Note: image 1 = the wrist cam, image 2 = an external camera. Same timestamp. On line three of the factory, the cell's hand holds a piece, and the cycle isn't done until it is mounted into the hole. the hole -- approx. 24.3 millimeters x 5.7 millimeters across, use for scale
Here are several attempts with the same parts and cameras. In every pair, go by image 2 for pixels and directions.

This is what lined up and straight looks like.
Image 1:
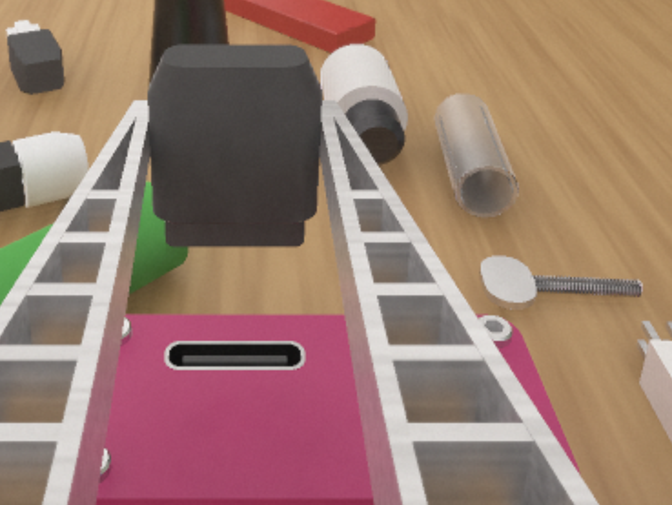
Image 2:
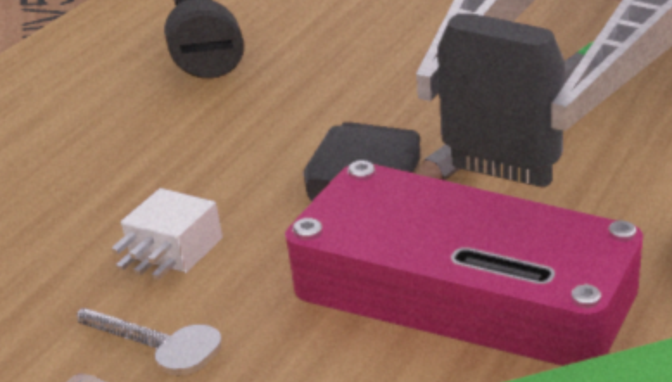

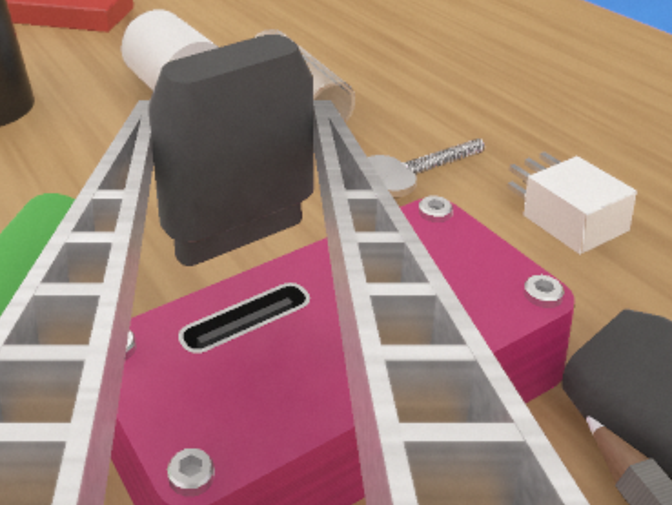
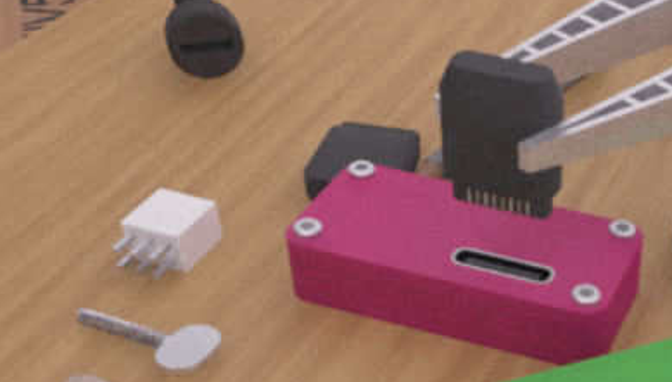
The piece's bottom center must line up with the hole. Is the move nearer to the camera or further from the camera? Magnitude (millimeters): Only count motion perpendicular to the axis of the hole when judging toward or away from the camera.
0.2 mm further
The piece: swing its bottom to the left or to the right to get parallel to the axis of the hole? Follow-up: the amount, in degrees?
0 deg
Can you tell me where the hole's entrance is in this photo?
(502, 265)
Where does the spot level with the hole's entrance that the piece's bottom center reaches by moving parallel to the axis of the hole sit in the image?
(503, 266)

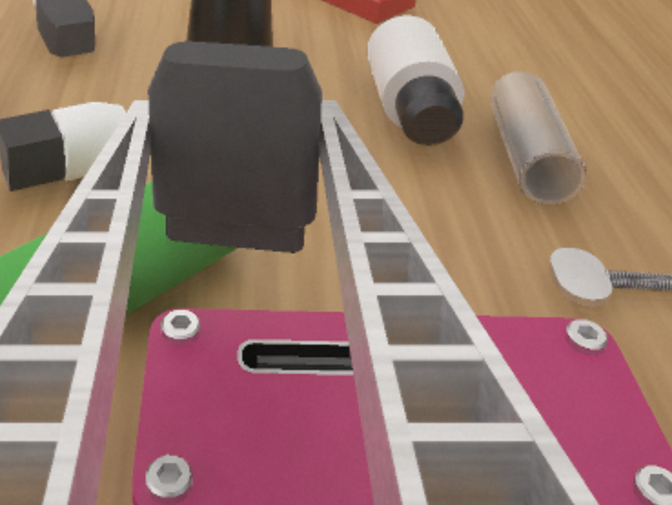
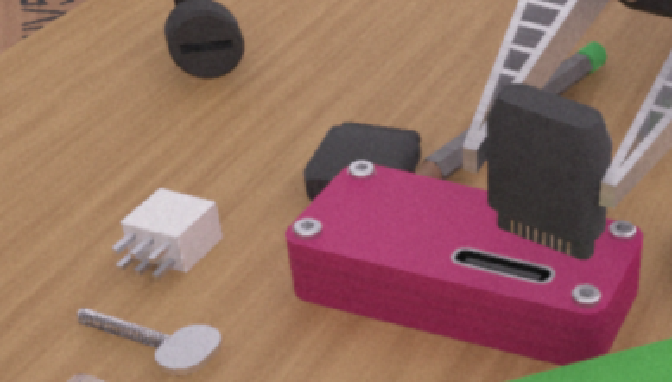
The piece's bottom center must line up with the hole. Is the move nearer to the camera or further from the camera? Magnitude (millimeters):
13.7 mm further
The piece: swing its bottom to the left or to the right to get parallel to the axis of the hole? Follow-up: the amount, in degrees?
1 deg right
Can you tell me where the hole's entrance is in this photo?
(502, 265)
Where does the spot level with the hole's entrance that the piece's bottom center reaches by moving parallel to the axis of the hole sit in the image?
(544, 300)

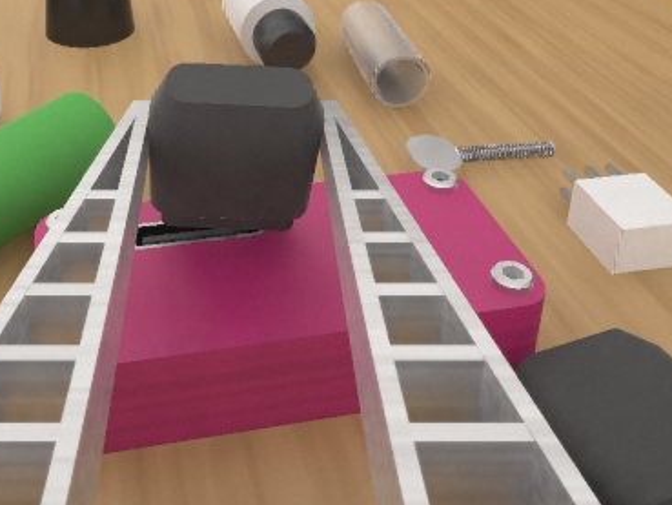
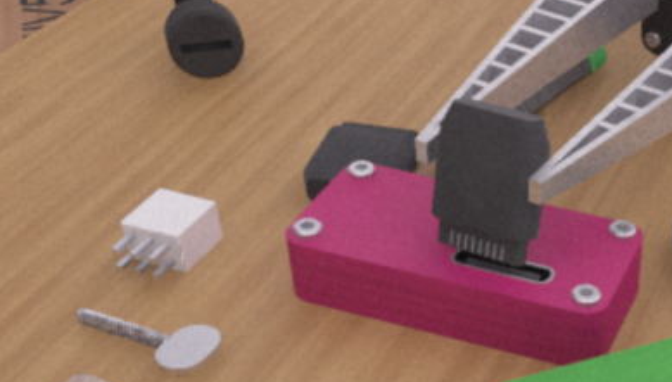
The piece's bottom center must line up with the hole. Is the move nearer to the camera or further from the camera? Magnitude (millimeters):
2.4 mm nearer
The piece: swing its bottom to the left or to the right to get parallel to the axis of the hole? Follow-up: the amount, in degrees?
8 deg right
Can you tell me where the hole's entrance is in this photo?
(502, 265)
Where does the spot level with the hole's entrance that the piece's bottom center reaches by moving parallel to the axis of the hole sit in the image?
(481, 259)

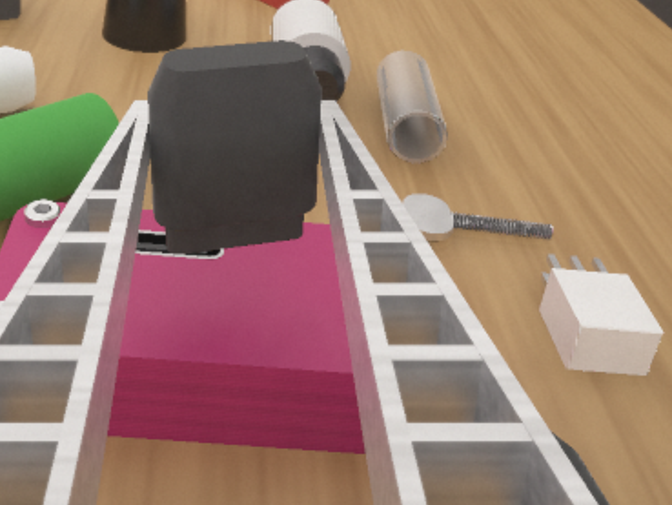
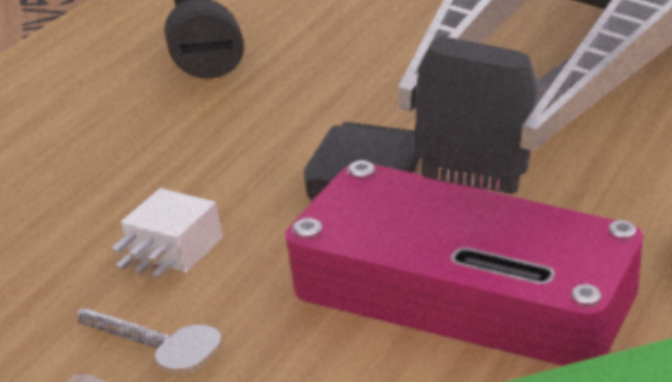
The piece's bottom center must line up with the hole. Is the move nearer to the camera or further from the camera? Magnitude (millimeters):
17.8 mm nearer
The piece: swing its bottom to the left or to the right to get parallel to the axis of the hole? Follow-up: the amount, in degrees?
5 deg right
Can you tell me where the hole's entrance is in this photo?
(502, 265)
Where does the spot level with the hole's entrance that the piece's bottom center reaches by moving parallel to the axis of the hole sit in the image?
(471, 223)
